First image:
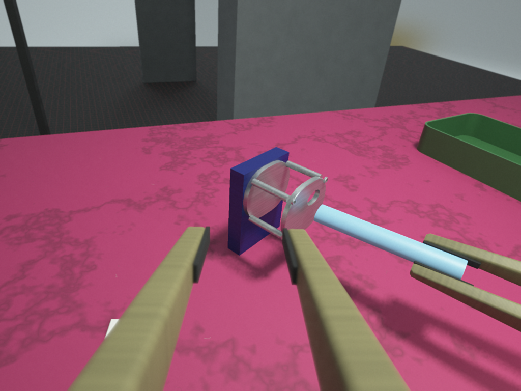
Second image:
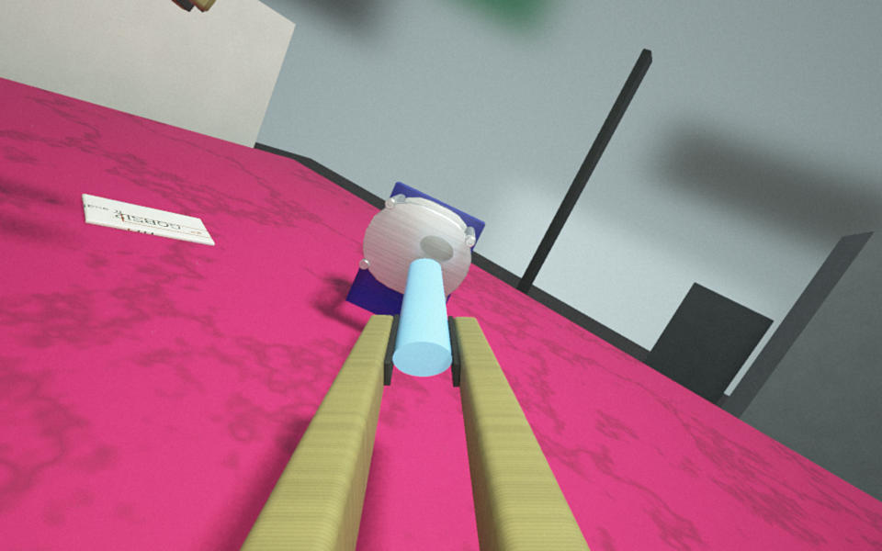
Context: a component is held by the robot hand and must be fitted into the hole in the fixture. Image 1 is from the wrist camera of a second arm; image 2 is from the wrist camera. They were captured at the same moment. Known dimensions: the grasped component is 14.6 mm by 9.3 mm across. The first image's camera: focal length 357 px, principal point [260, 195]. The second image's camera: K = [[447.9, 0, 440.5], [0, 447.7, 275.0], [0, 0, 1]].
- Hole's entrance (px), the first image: [313, 197]
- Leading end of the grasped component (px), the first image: [318, 212]
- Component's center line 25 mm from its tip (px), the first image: [351, 226]
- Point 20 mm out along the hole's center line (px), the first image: [338, 209]
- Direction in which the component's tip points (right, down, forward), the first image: [-0.82, -0.34, 0.46]
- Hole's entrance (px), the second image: [436, 248]
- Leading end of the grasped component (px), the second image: [424, 268]
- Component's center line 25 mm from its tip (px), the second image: [424, 283]
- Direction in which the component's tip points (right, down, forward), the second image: [-0.03, -0.25, 0.97]
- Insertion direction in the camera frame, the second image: [0.06, -0.23, 0.97]
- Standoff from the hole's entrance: 6.6 mm
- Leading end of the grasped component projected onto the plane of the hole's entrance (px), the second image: [426, 265]
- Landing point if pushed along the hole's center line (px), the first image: [310, 208]
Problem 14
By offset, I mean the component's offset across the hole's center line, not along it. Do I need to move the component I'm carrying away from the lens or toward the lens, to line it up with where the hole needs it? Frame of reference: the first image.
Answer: I need to move it toward the lens.
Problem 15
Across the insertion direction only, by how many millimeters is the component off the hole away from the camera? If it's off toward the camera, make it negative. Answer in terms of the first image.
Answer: +4.6 mm
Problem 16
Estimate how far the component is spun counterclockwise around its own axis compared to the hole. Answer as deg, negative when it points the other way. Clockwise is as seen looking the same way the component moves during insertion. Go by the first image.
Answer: 23
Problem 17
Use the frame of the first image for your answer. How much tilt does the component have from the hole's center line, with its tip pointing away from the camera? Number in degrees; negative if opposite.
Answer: -3
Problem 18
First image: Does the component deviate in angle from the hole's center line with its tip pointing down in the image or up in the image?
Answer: Down
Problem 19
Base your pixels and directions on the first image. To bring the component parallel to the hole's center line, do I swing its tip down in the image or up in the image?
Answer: Up
